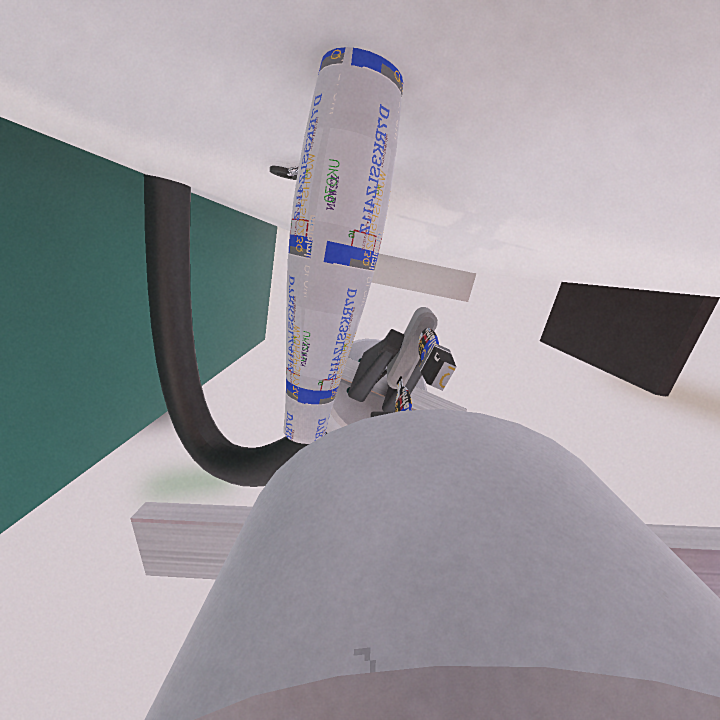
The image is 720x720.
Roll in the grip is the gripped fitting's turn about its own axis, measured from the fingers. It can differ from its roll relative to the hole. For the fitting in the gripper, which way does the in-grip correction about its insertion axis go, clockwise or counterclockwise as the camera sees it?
counterclockwise

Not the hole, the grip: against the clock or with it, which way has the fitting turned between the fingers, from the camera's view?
with
